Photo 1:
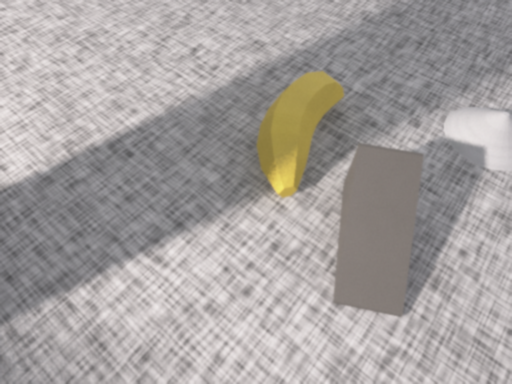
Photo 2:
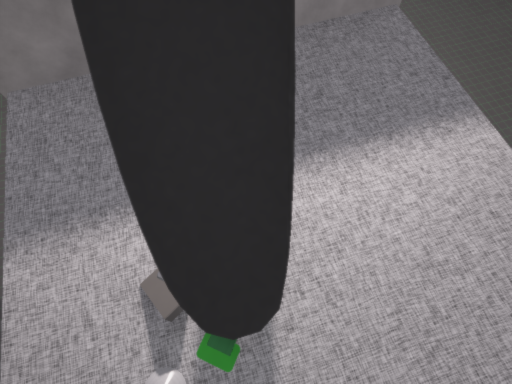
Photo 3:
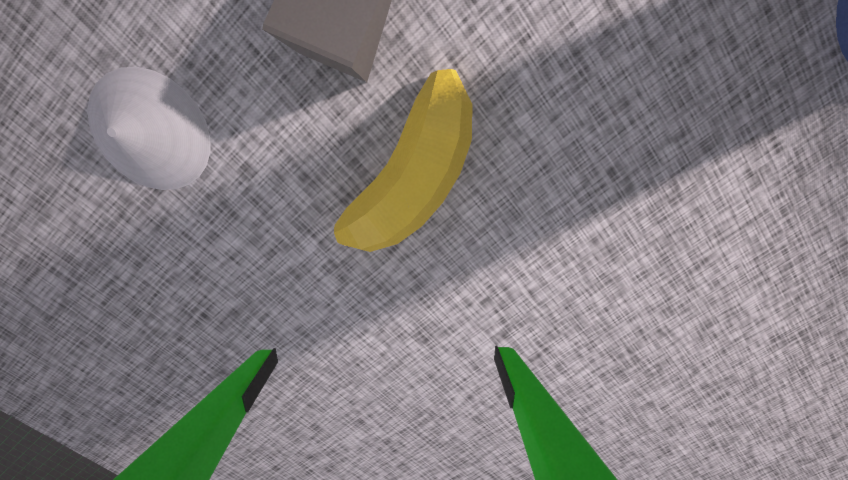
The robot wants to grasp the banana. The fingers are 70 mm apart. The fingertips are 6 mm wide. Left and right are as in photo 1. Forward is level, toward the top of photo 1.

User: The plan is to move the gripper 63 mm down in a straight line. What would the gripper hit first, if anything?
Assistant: Nothing
